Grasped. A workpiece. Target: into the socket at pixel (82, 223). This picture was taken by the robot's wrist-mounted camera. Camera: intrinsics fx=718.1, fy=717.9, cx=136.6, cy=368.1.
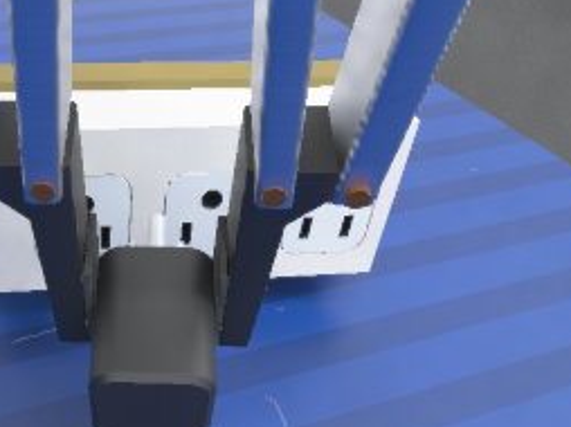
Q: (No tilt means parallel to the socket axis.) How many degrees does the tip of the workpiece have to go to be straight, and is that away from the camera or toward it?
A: 11°, away from the camera

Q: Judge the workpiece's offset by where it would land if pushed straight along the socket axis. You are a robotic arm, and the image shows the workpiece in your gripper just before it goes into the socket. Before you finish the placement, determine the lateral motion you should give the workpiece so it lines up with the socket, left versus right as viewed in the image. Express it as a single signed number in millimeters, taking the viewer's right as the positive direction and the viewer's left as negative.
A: -18.9 mm

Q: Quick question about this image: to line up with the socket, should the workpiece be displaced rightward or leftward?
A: It should be displaced leftward.

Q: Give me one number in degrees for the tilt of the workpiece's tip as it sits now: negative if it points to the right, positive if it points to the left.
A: -12°
